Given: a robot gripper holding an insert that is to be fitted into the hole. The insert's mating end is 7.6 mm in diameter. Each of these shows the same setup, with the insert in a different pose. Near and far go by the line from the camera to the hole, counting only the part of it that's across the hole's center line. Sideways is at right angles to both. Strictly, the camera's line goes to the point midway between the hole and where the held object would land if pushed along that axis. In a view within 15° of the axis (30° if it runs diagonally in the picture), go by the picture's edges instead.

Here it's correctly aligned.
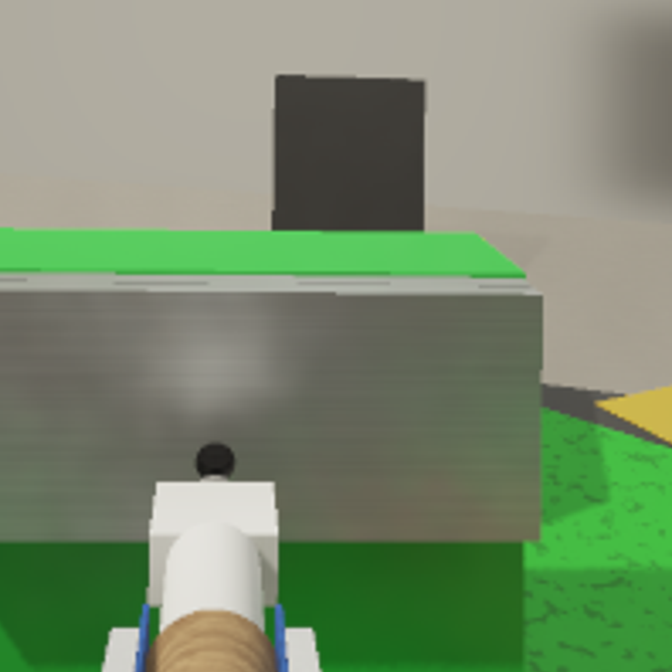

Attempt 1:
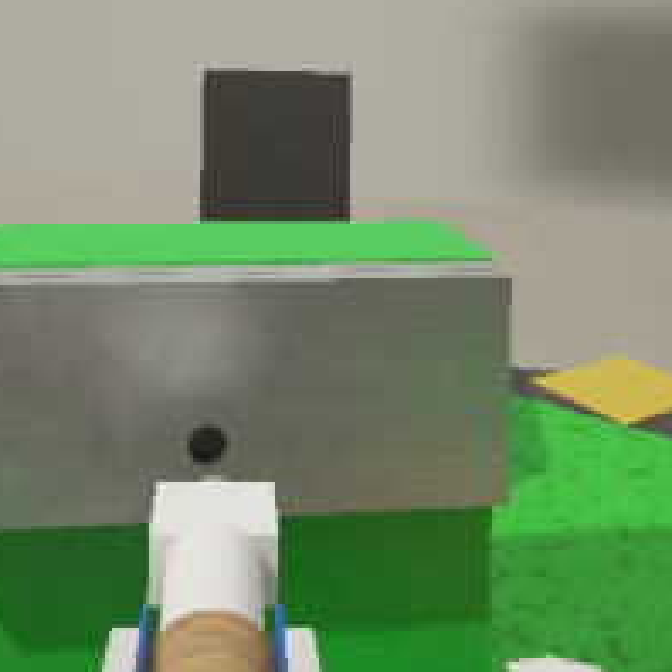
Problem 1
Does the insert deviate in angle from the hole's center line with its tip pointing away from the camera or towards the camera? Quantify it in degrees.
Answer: 1° away
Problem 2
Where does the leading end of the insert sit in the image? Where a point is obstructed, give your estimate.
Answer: (214, 495)

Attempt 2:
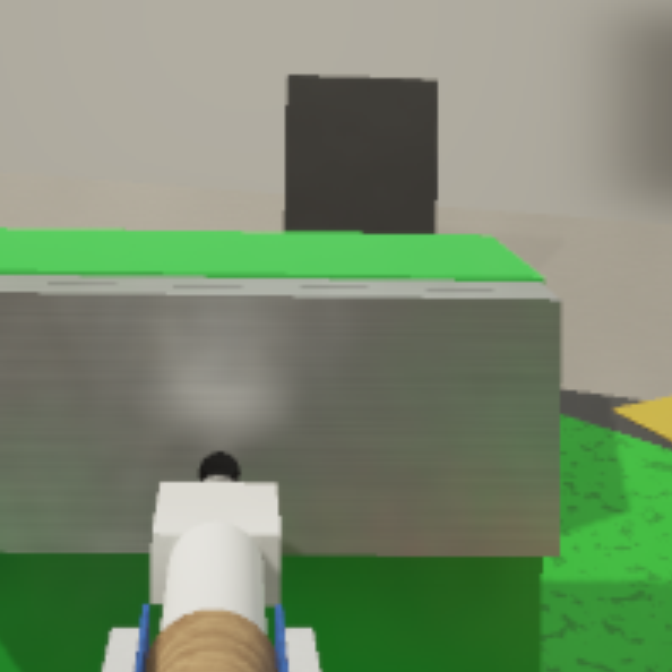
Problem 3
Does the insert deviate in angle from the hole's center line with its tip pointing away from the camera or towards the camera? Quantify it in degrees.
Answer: 0°
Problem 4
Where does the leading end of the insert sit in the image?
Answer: (218, 495)

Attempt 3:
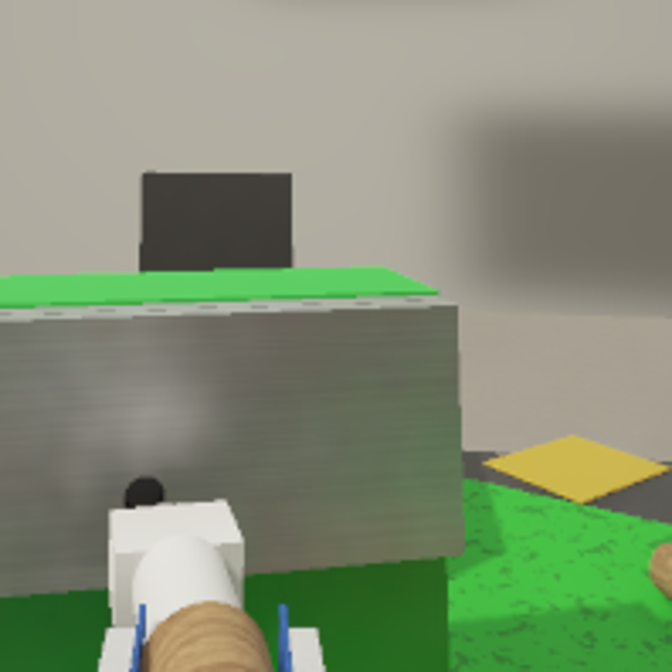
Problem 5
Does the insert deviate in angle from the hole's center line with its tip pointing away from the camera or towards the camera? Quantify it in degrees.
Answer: 1° towards
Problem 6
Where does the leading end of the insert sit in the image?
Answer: (164, 523)

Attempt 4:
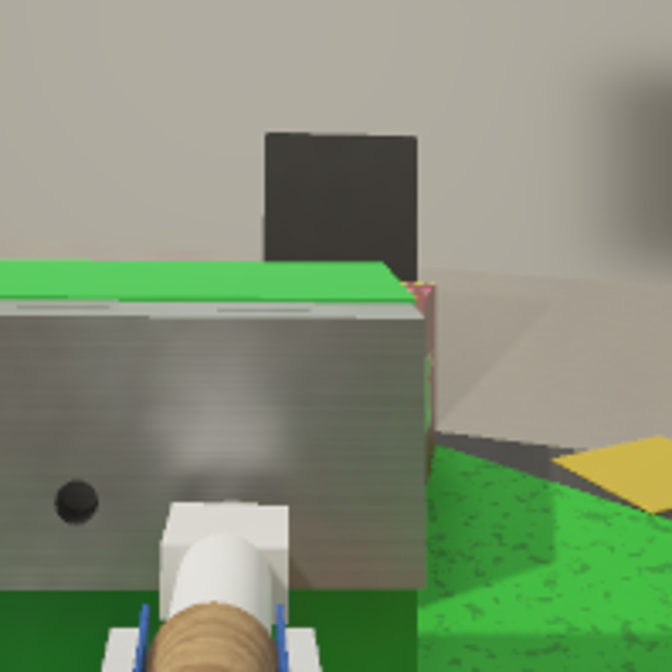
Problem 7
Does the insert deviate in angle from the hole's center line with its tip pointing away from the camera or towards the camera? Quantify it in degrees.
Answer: 2° away
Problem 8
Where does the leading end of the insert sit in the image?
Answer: (231, 521)

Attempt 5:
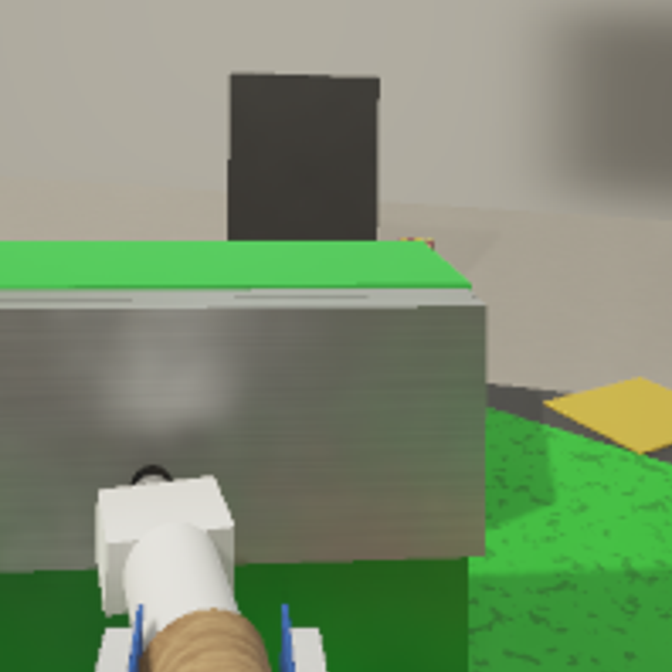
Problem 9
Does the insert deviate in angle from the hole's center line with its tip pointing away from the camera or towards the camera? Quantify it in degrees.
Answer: 0°
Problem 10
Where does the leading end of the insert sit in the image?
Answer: (150, 496)

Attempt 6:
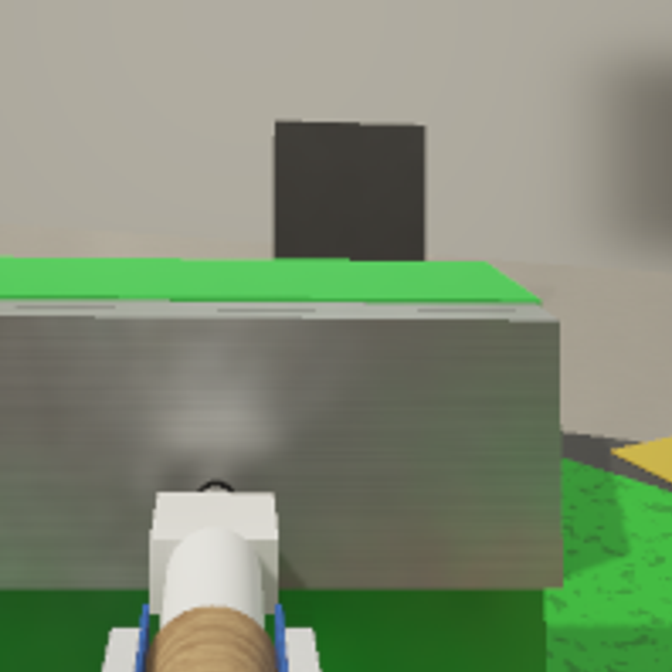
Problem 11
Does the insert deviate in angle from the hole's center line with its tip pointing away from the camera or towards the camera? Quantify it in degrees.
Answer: 0°
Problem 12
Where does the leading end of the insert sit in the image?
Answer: (215, 508)

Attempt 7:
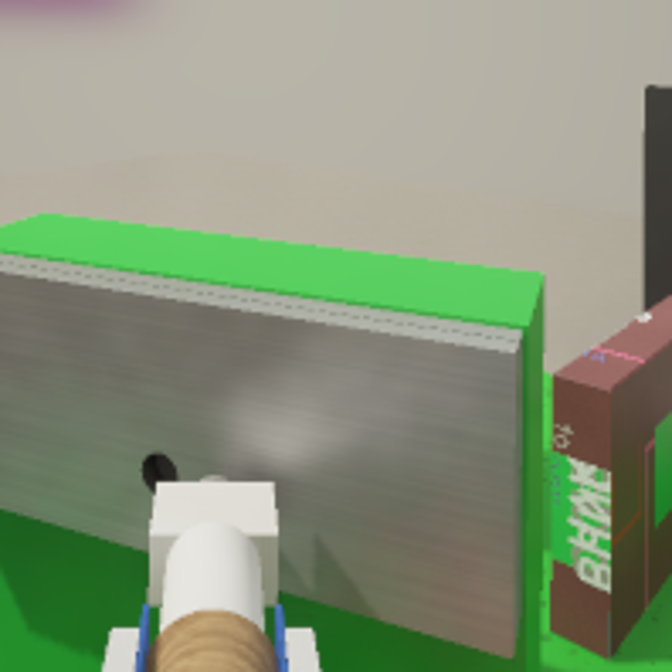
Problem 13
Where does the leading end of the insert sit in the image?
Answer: (214, 495)
